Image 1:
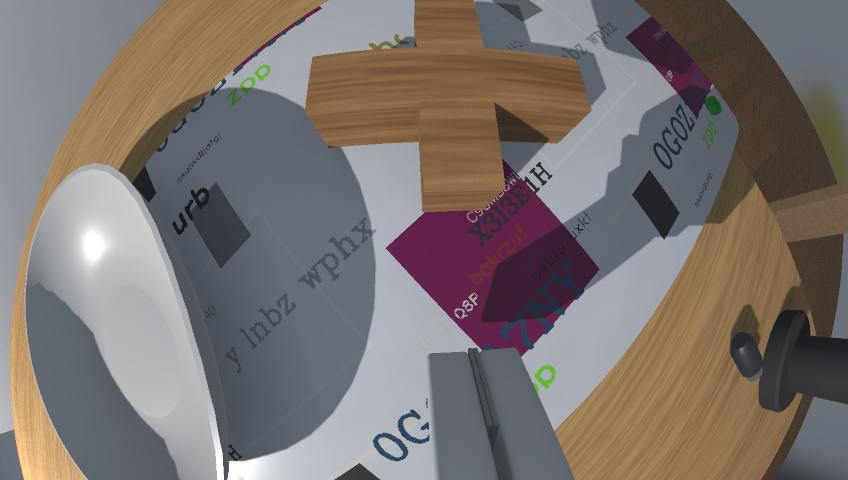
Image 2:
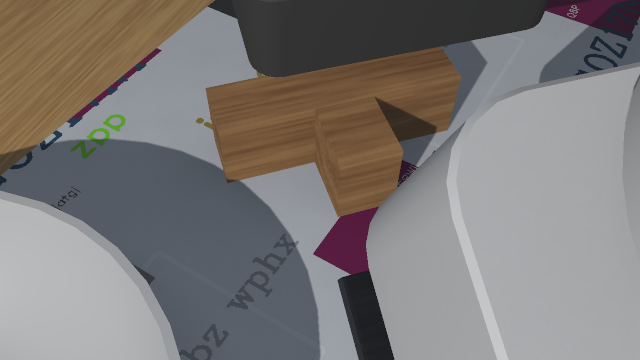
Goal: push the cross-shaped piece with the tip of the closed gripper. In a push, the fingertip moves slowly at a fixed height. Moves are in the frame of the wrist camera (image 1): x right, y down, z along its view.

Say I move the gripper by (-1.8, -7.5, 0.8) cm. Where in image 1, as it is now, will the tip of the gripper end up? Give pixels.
(417, 150)

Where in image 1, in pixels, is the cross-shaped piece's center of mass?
(449, 96)

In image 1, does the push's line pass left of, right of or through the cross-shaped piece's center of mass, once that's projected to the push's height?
Left of it

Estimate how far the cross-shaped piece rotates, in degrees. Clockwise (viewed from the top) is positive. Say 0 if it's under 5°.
8
